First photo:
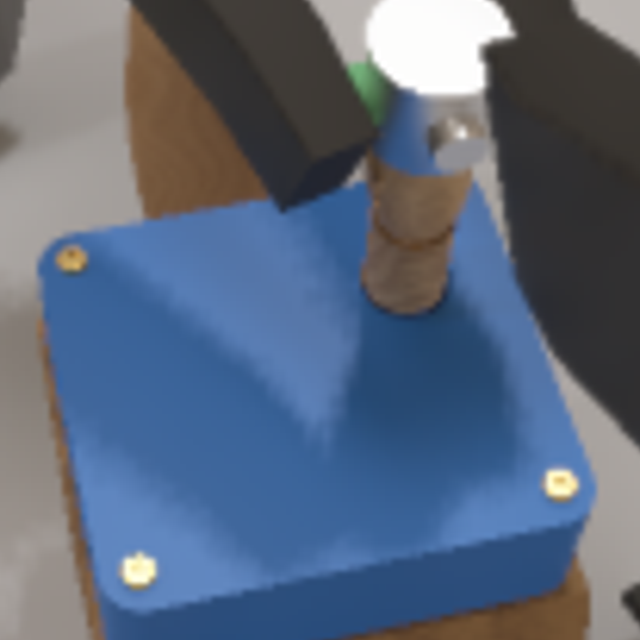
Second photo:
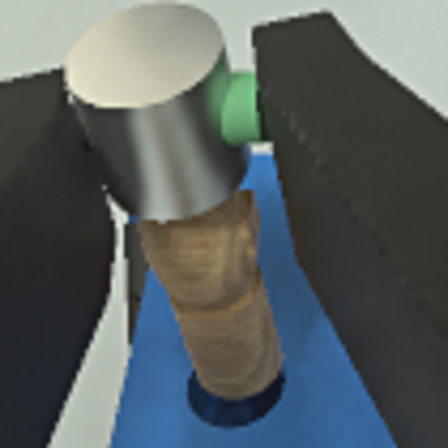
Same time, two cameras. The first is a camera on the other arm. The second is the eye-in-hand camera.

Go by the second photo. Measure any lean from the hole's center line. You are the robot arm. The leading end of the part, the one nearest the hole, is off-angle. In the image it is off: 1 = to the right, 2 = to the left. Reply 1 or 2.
2
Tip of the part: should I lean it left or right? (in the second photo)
Right.
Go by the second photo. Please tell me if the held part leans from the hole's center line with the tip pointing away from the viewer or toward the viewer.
toward
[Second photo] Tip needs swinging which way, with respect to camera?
Away from the camera.
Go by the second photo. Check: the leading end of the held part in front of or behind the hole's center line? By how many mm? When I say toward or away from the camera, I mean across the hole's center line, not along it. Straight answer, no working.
behind, 1.1 mm
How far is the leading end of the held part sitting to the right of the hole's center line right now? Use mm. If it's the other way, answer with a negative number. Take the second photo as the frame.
1.6
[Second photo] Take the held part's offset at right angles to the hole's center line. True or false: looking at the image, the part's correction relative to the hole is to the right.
False
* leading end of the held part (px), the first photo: [404, 279]
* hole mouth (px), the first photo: [405, 280]
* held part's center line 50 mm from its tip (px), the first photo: [436, 68]
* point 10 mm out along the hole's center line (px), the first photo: [411, 241]
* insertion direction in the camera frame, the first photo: [-0.01, 0.59, 0.81]
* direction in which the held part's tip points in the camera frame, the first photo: [0.00, 0.55, 0.83]
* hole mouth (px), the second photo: [235, 385]
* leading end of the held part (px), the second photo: [239, 363]
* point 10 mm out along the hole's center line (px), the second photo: [219, 343]
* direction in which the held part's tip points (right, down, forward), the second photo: [0.17, 0.72, 0.67]
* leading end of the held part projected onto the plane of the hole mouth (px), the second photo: [243, 374]
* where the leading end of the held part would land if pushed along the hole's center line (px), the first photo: [402, 290]
